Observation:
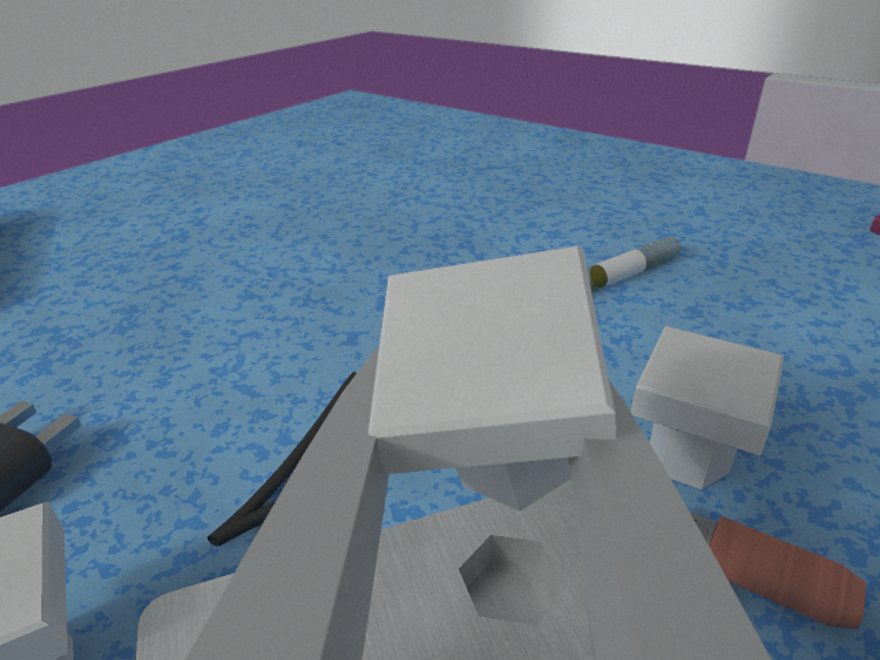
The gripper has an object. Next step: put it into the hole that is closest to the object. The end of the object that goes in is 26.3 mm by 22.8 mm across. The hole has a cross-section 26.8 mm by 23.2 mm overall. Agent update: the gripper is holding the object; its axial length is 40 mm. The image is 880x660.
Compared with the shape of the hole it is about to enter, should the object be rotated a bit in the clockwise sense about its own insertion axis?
No
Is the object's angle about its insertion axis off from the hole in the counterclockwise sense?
No.
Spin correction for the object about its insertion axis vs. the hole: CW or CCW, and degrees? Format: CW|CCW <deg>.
CCW 22.6
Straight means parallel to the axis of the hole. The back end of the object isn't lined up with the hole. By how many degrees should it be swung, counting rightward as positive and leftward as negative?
+9.7°
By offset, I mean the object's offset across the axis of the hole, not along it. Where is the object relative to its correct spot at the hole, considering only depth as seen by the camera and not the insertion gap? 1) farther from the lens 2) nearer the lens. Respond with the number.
1
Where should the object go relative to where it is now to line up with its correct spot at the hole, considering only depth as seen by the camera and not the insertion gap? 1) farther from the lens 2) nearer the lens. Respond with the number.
2
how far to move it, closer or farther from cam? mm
closer, 0.9 mm
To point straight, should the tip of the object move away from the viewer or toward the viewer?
toward
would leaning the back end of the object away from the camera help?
yes
